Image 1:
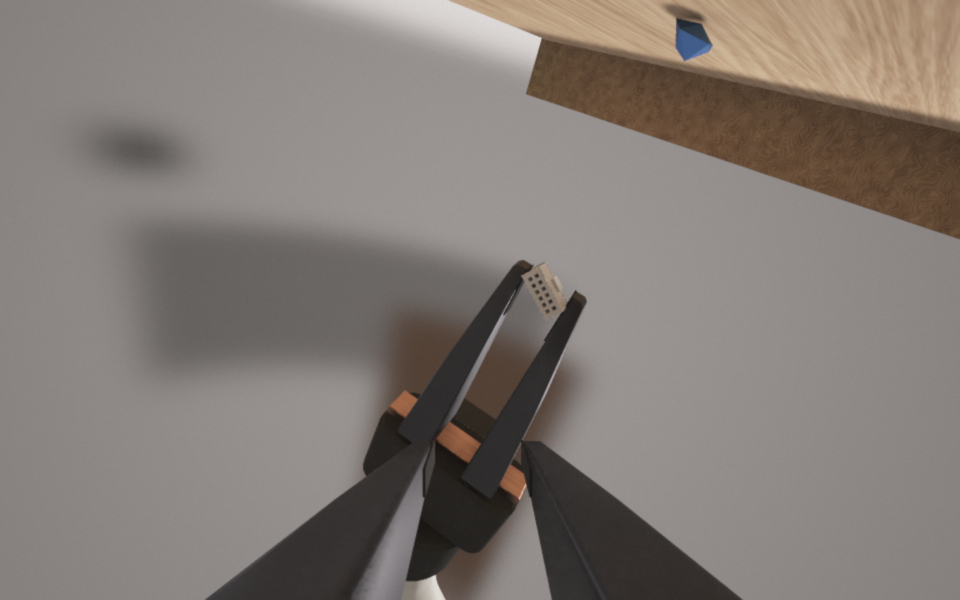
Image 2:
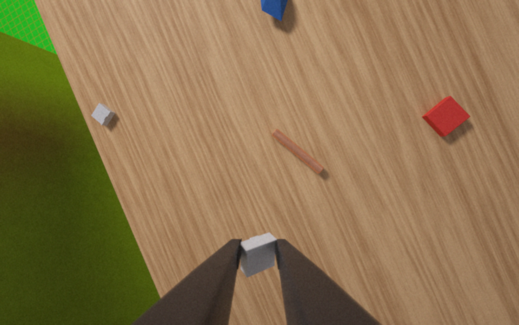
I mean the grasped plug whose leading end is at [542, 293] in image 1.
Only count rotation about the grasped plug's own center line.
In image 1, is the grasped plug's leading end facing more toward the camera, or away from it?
Toward
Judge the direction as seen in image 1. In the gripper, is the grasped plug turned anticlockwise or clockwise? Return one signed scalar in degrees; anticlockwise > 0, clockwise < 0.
-31.3
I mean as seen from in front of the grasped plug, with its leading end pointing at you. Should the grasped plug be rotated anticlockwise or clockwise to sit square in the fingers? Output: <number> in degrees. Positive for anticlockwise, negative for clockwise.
+31.3
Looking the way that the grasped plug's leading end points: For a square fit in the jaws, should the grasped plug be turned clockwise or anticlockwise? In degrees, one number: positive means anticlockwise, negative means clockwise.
-31.3
